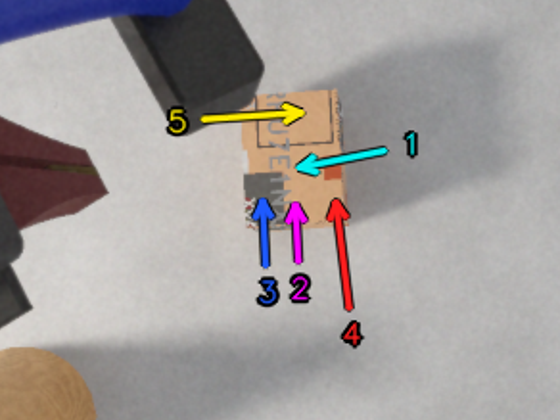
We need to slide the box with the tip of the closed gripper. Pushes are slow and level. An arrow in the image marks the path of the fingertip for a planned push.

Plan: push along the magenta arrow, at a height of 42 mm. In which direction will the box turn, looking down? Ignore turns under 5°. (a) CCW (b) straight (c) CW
b
